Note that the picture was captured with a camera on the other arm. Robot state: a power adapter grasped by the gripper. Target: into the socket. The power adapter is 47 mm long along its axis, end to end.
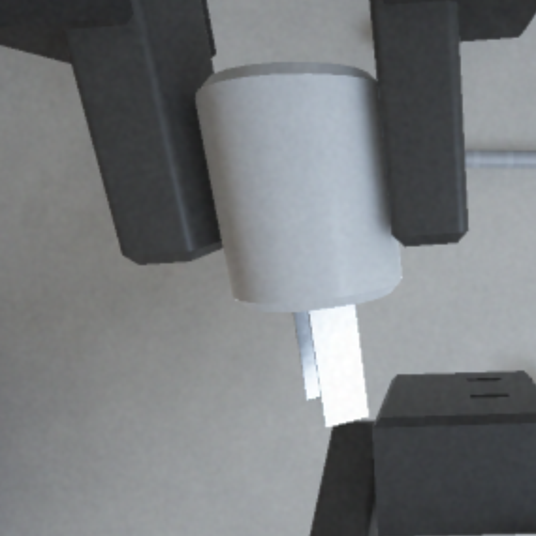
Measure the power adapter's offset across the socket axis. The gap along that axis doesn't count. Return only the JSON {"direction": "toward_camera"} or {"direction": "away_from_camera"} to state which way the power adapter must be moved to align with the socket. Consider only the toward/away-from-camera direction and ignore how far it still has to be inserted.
{"direction": "away_from_camera"}
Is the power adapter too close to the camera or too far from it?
Too close
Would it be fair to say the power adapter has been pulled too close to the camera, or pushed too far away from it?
pulled
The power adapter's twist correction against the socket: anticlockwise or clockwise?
The twist correction is clockwise.
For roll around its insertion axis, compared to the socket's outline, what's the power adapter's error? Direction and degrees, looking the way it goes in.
Counterclockwise 26°
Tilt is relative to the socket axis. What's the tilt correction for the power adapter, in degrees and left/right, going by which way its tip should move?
3° left
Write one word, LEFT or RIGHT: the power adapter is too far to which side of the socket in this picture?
LEFT
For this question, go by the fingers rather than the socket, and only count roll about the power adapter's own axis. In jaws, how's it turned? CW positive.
-26°
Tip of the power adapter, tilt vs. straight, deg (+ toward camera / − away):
-7°
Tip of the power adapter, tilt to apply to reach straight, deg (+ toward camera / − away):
7°
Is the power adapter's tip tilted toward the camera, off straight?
No.
